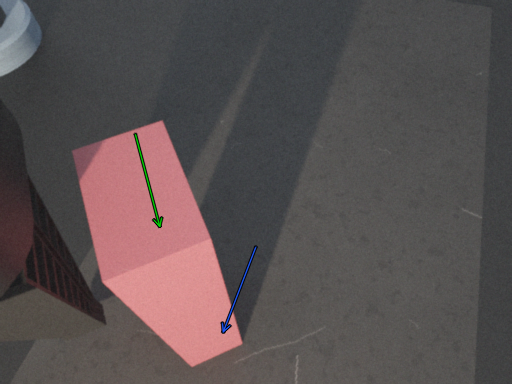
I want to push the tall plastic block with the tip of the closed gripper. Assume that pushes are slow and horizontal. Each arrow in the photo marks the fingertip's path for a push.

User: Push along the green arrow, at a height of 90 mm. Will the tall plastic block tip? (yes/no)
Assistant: yes
